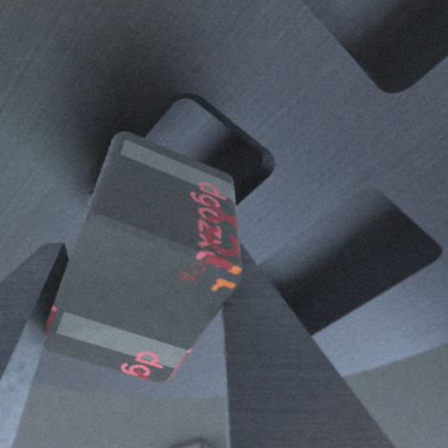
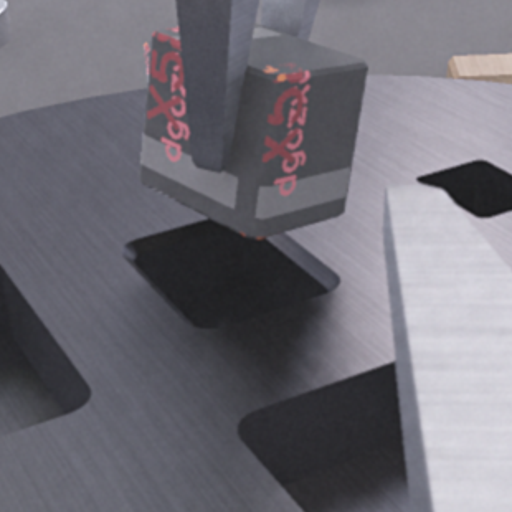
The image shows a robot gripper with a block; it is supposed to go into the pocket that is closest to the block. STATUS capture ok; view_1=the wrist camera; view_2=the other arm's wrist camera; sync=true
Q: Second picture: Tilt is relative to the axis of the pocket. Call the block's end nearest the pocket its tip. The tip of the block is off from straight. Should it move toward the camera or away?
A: away

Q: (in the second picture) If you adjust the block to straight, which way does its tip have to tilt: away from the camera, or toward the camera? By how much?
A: Away from the camera, 5 degrees

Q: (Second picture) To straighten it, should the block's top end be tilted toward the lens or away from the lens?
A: Toward the lens, 5 degrees.

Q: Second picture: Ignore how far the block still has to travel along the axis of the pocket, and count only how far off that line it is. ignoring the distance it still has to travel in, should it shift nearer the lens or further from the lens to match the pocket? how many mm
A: nearer the lens, 6 mm

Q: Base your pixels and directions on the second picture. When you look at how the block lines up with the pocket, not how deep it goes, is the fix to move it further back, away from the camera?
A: No

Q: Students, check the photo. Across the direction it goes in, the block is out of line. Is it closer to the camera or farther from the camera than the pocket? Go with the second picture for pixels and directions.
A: Farther

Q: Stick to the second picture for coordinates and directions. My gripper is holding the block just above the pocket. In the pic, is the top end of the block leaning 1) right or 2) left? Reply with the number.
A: 1

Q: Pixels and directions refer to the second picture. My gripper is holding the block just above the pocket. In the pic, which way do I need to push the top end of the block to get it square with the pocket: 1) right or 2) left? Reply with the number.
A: 2

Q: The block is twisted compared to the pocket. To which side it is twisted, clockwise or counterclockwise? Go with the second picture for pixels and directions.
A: Counterclockwise

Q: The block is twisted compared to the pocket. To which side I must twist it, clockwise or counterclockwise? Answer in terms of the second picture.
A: Clockwise

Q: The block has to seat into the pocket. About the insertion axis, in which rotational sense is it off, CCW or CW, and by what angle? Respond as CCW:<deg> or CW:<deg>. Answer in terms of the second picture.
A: CCW:17

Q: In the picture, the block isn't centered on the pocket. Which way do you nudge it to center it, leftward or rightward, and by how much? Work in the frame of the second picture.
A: Leftward, 3 mm

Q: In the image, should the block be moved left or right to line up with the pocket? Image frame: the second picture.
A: Left

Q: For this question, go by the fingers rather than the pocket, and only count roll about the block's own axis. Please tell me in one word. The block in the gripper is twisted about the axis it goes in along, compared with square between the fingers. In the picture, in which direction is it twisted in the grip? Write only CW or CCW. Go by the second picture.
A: CW
